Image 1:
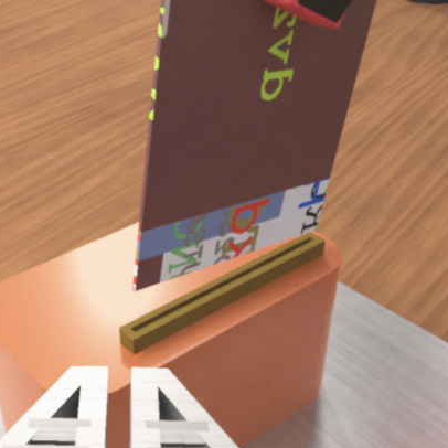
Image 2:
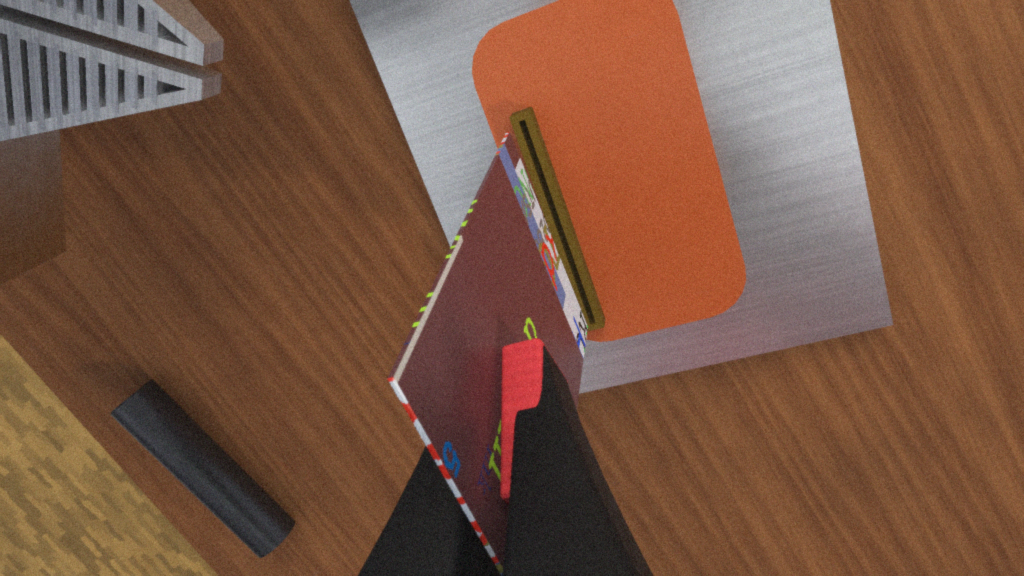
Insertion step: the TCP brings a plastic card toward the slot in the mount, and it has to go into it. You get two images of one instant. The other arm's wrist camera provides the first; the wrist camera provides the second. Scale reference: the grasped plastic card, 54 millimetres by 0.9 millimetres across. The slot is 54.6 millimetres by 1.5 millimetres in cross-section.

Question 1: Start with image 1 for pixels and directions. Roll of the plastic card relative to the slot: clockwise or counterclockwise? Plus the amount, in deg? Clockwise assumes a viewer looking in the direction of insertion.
0 degrees
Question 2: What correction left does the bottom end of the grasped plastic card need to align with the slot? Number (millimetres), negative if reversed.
0
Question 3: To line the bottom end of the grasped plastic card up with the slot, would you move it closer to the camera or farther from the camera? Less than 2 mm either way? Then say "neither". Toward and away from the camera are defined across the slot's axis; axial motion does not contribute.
neither
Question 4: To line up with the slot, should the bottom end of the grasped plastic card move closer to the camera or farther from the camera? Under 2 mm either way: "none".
none
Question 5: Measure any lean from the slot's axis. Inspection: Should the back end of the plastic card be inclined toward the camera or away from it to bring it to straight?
The back end should be inclined 4° toward the camera.
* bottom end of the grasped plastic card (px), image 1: (232, 257)
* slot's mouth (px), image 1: (229, 280)
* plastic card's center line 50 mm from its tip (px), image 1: (278, 16)
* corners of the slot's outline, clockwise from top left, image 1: (133, 326), (307, 238), (312, 240), (137, 330)
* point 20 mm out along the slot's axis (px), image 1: (232, 203)
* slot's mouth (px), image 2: (559, 227)
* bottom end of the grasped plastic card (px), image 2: (549, 236)
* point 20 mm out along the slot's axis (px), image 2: (548, 256)
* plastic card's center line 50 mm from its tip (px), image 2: (516, 366)
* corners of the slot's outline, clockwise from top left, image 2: (519, 125), (525, 122), (594, 320), (589, 321)
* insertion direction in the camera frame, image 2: [0.17, -0.40, 0.90]
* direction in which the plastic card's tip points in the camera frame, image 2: [0.16, -0.53, 0.83]
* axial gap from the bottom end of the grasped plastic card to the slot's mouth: 7 mm
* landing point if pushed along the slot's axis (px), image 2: (553, 226)
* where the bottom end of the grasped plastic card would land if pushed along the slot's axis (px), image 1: (231, 284)
